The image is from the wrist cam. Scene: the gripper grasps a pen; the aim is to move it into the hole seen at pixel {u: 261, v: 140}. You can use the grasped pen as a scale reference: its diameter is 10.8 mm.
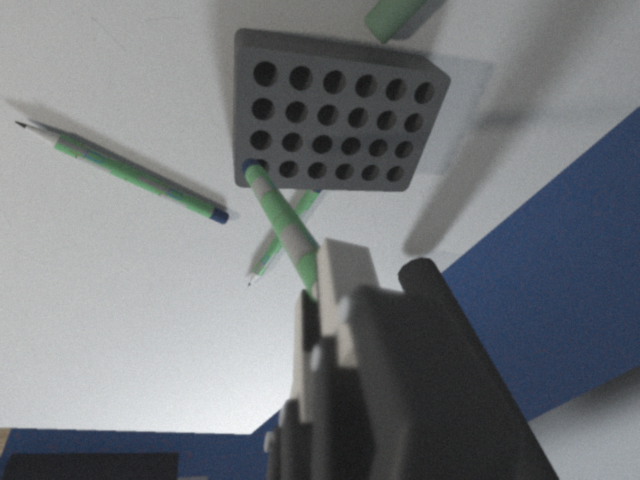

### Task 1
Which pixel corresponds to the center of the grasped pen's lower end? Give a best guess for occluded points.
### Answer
(250, 167)
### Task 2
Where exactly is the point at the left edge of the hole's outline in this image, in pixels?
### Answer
(249, 141)
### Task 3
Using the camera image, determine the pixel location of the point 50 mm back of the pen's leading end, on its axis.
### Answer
(270, 197)
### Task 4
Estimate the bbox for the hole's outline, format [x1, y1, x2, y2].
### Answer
[249, 130, 272, 150]
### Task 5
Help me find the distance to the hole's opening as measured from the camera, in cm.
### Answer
24.3 cm
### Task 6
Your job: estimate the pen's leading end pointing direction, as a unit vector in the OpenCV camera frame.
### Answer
[-0.35, -0.45, 0.82]
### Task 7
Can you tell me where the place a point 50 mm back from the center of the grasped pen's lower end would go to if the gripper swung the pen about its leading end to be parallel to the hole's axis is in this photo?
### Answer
(258, 224)
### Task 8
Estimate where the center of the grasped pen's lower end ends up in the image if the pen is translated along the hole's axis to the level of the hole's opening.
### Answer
(247, 139)
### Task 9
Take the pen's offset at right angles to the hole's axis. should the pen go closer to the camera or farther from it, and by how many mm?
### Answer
farther from the camera, 1.7 mm
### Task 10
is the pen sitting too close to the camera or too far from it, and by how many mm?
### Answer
too close to the camera, 1.7 mm
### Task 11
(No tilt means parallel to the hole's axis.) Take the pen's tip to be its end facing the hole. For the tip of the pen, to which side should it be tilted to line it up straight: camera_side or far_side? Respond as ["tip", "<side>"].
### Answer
["tip", "camera_side"]
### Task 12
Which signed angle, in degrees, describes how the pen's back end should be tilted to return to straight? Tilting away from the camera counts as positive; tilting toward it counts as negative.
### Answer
+15°
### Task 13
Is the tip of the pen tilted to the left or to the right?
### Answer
The tip is tilted to the left.
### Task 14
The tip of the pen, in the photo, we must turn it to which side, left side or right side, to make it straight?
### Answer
right
